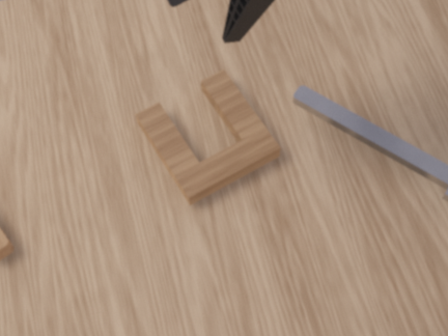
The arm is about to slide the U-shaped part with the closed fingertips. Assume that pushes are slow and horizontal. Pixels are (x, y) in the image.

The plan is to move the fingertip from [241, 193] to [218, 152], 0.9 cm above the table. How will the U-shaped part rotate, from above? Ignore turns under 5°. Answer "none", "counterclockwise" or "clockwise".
none

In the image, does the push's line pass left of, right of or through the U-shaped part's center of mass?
Through it

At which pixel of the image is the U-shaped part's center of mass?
[211, 140]

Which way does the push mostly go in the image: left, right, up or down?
up
